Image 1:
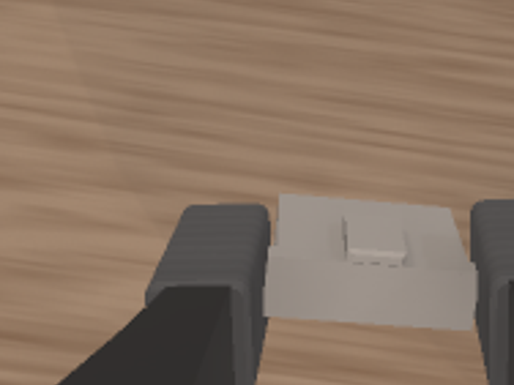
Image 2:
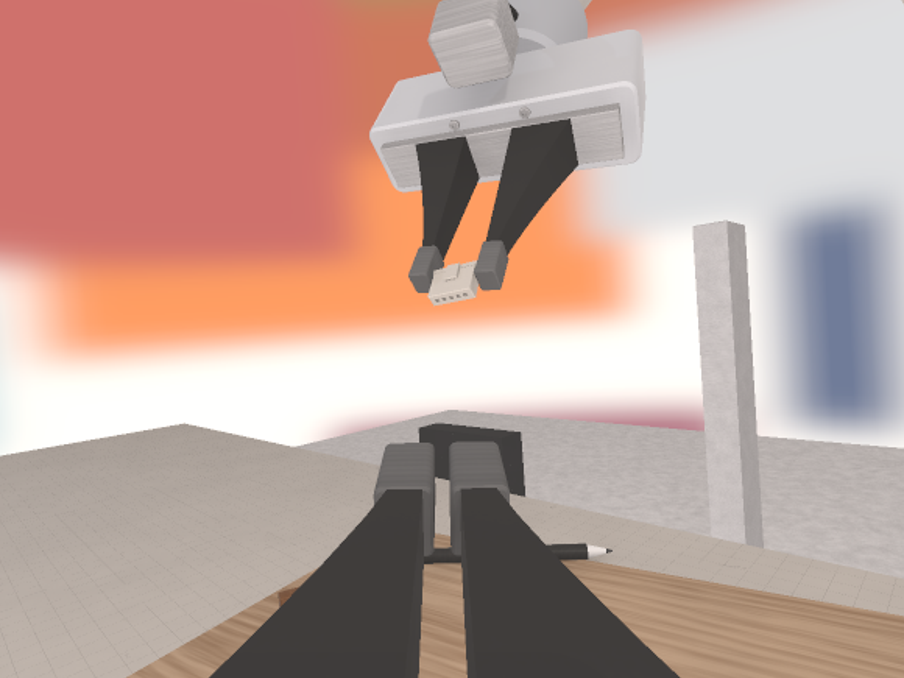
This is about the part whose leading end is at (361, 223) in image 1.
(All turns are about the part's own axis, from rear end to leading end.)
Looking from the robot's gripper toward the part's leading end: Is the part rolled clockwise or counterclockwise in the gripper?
Clockwise
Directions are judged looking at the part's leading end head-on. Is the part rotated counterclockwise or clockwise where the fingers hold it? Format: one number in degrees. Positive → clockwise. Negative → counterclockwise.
-8
